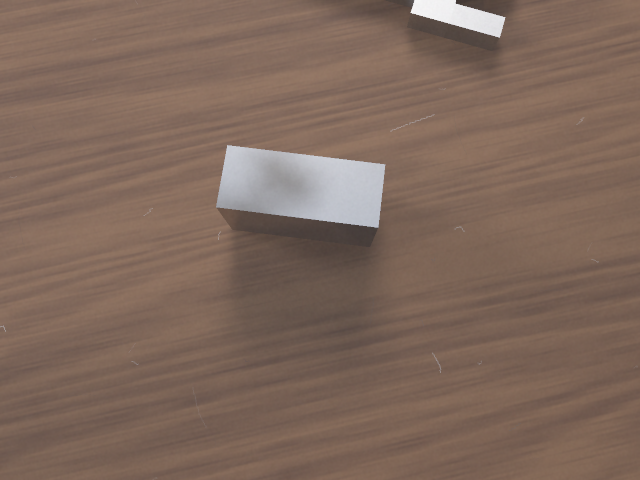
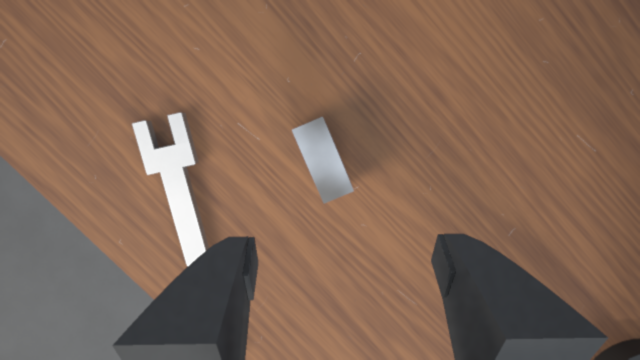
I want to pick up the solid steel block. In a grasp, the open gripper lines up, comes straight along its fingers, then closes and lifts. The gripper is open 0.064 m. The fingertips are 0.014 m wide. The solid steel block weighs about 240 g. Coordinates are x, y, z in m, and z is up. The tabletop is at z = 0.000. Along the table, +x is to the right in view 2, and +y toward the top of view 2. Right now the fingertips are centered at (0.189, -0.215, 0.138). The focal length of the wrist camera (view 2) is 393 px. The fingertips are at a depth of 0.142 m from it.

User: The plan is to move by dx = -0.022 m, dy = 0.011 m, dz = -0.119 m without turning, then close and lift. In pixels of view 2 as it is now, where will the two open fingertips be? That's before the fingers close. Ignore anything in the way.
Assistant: (250, 174) and (347, 173)

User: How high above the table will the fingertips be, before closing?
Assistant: 0.020 m

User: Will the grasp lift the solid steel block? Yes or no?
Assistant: No

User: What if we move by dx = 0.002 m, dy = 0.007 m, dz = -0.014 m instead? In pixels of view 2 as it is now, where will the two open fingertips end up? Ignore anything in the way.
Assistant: (267, 221) and (429, 219)

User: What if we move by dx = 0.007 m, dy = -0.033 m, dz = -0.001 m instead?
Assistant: (276, 331) and (446, 329)

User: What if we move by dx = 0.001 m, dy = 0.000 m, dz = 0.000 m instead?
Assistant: (259, 249) and (436, 247)

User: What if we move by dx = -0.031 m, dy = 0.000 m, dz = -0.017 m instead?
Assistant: (185, 236) and (343, 233)
